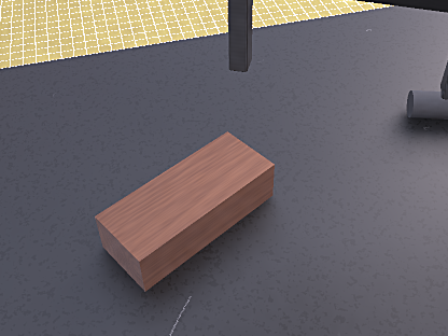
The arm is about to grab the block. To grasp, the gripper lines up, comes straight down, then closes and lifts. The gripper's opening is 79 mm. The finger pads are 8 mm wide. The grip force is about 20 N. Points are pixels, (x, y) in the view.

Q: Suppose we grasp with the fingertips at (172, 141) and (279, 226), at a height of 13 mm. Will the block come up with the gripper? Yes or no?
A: Yes
